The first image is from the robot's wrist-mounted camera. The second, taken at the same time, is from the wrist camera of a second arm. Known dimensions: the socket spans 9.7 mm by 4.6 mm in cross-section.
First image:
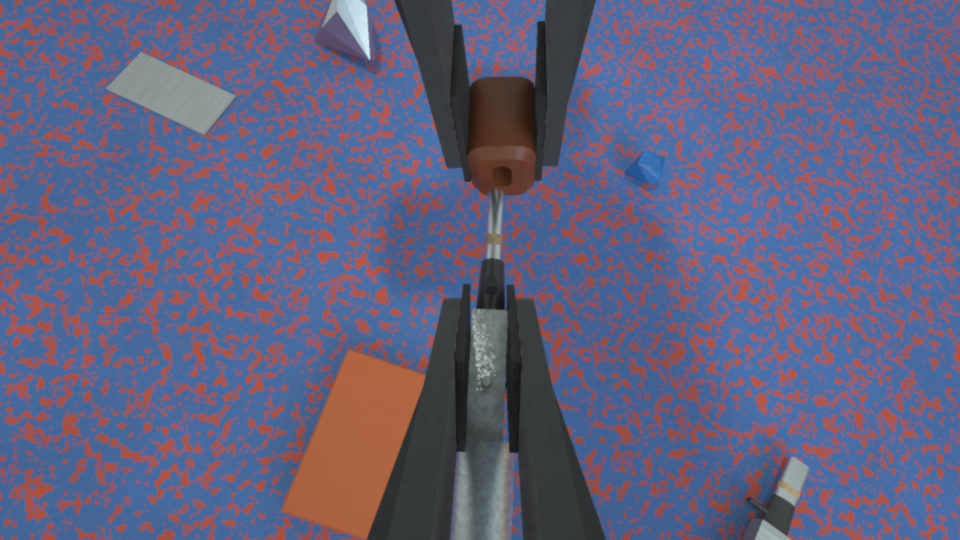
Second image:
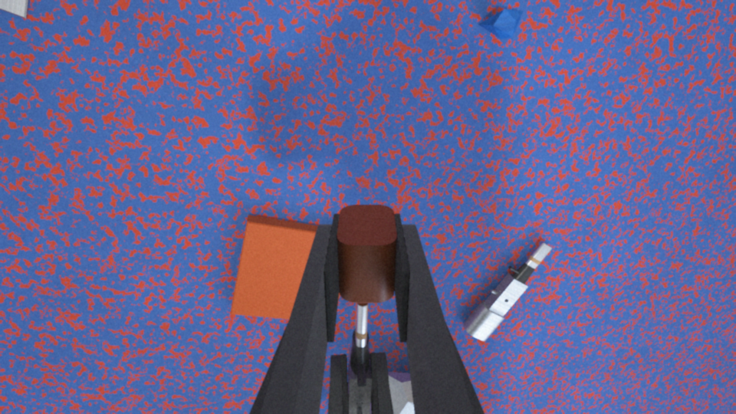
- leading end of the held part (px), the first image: (496, 196)
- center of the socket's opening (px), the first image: (502, 176)
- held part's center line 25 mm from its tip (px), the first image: (491, 299)
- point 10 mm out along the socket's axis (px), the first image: (501, 215)
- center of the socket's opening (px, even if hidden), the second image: (366, 285)
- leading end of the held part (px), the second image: (362, 297)
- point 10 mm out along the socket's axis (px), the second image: (366, 310)
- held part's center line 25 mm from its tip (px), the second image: (360, 354)
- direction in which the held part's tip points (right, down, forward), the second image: [0.03, -0.87, -0.49]
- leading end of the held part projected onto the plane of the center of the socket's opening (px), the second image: (362, 284)
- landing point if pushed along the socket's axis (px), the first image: (496, 177)
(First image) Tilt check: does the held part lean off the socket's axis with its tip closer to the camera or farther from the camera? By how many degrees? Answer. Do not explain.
1 degree closer
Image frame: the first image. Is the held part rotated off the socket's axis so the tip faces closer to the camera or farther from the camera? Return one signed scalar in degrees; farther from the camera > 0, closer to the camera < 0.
-1
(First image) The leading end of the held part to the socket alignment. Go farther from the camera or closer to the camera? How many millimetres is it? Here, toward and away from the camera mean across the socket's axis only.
0.4 mm closer
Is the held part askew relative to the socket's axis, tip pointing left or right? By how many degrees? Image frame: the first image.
2 degrees right
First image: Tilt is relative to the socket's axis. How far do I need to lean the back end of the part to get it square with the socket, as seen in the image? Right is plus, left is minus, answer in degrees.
2°
